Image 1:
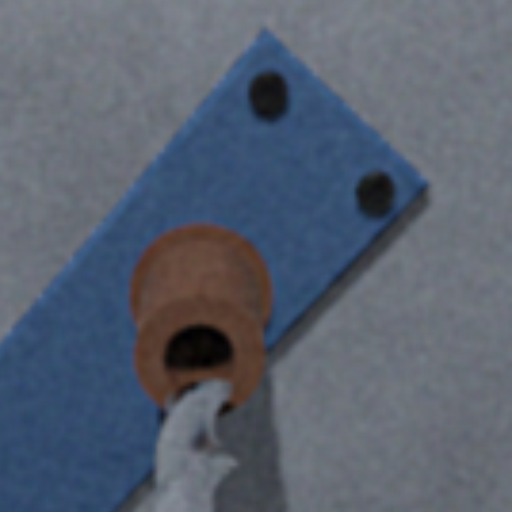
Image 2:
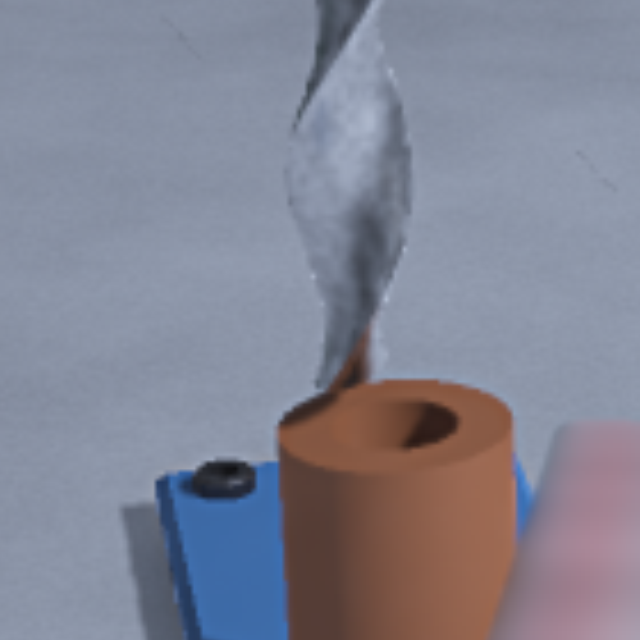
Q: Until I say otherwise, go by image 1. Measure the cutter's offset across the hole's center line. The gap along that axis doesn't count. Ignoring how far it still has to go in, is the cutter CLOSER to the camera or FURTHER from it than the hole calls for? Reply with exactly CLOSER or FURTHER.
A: FURTHER
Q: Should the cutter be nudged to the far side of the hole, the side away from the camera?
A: No
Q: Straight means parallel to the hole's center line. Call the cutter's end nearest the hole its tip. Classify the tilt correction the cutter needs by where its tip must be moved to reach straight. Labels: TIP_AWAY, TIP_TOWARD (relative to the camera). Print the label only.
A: TIP_TOWARD
